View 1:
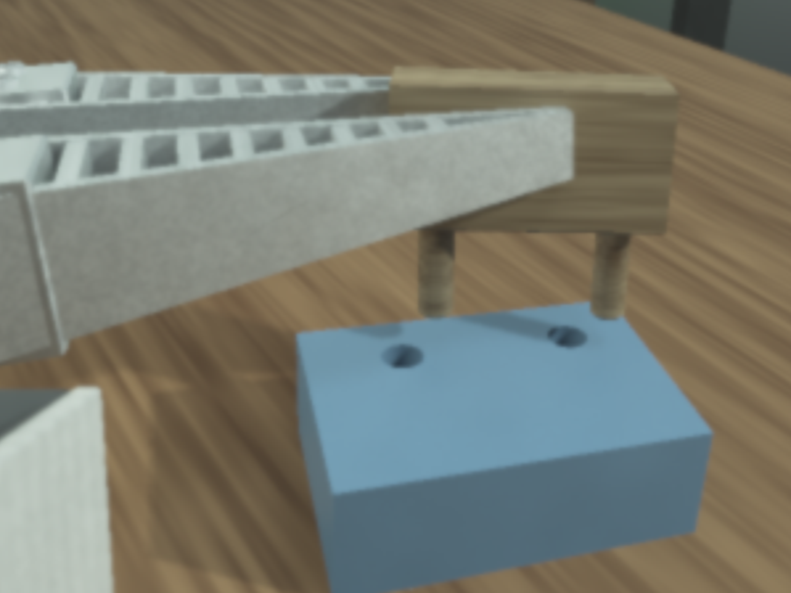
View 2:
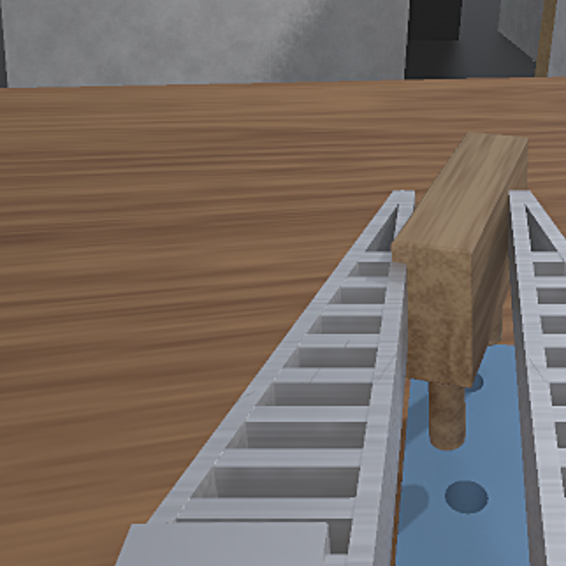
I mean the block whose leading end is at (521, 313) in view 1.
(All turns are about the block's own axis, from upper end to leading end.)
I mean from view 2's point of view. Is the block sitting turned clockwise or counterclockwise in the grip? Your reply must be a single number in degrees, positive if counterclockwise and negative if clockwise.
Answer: -14
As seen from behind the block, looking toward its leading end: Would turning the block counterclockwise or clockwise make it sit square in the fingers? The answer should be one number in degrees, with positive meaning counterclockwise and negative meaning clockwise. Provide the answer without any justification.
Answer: +14
